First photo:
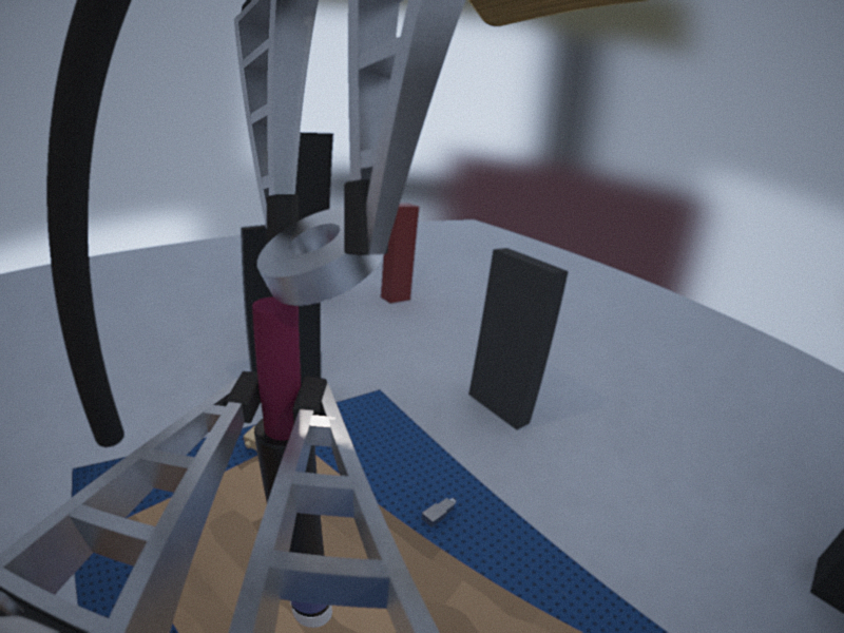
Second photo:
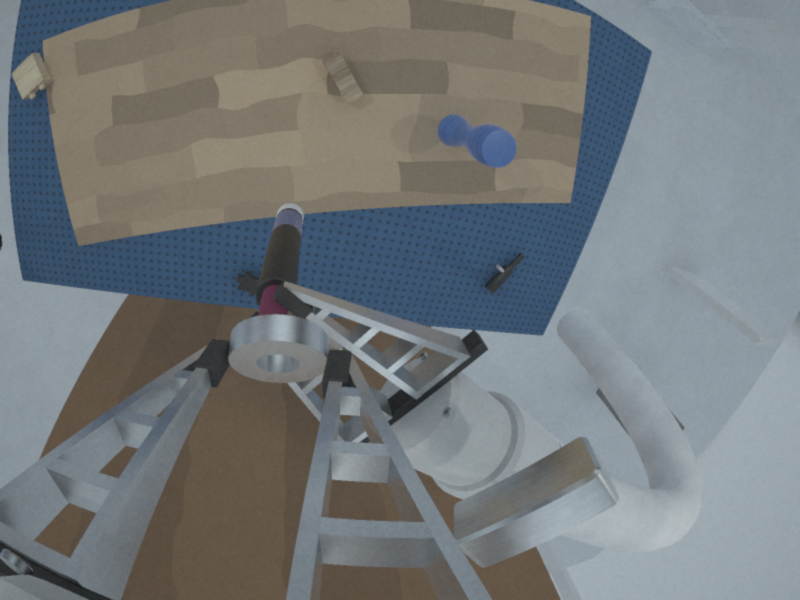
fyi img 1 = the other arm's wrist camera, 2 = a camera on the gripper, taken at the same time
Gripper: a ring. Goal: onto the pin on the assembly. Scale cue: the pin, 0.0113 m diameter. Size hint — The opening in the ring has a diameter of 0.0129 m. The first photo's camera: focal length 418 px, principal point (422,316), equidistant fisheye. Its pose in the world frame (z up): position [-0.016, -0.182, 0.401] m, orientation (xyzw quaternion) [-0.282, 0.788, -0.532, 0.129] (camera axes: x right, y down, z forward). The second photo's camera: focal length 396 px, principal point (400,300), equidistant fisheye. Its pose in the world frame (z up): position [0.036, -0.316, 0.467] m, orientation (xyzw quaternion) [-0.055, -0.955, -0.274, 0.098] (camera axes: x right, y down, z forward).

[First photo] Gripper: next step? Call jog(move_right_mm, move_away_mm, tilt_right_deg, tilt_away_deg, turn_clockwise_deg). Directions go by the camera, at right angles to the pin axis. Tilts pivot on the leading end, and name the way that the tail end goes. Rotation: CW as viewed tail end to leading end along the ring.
jog(-12.6, -1.1, 24, 13, 0)
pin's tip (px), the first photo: (275,304)
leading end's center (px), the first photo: (326,266)
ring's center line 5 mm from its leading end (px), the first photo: (318,249)
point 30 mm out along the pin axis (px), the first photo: (275,179)
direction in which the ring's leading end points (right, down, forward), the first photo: [0.24, 0.74, 0.63]
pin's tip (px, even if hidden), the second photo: (267,351)
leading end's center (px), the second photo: (279,339)
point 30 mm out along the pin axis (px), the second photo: (260,416)
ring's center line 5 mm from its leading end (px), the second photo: (278,354)
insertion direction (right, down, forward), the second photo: [-0.19, -0.50, 0.85]
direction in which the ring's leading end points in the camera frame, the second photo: [-0.11, -0.83, 0.54]
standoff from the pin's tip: 9.3 mm
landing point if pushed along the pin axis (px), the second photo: (281,322)
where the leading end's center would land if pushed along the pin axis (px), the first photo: (325,302)

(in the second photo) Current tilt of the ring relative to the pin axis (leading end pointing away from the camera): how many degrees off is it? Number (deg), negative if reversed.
-27
